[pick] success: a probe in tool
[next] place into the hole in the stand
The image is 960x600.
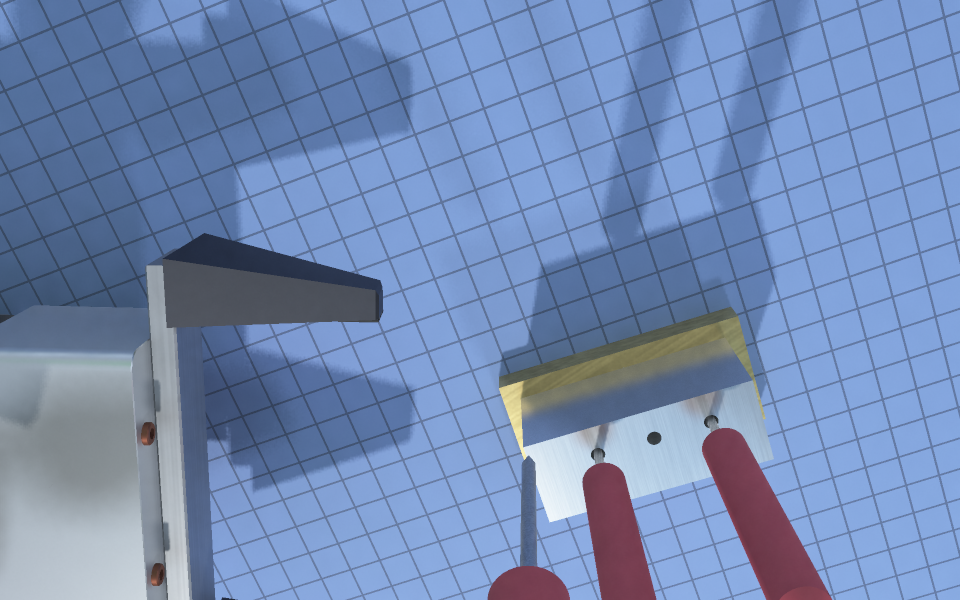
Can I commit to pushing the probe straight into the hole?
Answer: Not yet. Tilt the probe's back end 3° to the far side, pivoting on its leading end. Move the probe 0.0240 m right and 0.0380 m to the far side. Then push it straight in.
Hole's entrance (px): x=654, y=438
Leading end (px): x=528, y=456
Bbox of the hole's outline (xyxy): [647, 431, 661, 444]
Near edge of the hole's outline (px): x=652, y=431
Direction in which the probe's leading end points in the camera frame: [0.05, -0.27, 0.96]
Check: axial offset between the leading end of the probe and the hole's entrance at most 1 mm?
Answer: No
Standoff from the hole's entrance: 0.0711 m
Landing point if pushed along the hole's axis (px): x=519, y=313
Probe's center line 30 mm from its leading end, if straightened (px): x=535, y=563
